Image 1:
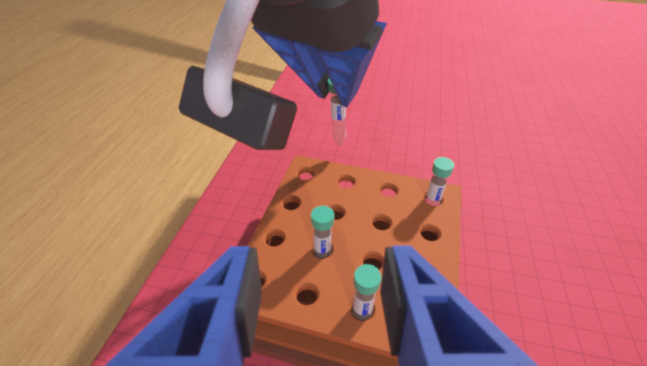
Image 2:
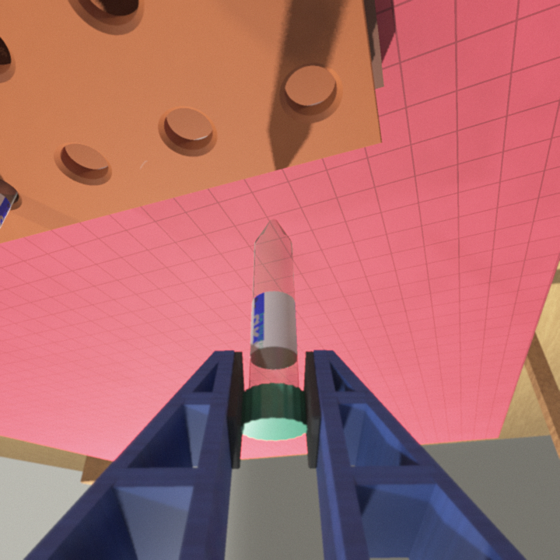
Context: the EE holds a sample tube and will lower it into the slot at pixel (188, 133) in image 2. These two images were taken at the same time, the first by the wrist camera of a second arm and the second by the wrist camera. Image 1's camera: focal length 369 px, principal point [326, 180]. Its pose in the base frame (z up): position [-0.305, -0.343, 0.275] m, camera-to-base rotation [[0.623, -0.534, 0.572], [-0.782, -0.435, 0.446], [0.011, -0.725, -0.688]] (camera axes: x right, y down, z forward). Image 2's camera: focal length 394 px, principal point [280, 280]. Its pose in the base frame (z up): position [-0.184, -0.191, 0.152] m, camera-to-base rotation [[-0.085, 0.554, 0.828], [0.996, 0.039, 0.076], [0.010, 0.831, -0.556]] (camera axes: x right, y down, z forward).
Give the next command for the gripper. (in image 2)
Swing the sample tube's tail end 6 degrees further from the camera, pivoting on its tip. Shift the sample tube 29.2 mm to the left and 23.6 mm nearer to the camera. Then push it straight in.
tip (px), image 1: [339, 145]
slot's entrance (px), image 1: [346, 181]
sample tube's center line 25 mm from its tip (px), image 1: [338, 124]
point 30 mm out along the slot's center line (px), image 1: [347, 155]
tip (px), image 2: [273, 222]
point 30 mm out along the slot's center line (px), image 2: [174, 205]
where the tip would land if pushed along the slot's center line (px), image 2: [273, 199]
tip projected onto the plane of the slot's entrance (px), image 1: [338, 154]

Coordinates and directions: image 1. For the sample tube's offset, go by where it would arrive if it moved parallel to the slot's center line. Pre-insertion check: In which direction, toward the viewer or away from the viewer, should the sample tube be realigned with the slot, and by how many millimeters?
Toward the viewer, 36.7 mm

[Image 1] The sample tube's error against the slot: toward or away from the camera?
Away

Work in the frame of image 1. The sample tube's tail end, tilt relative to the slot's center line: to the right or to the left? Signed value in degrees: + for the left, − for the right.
+3

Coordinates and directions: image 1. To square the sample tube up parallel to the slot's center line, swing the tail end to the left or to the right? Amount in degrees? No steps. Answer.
3 degrees right
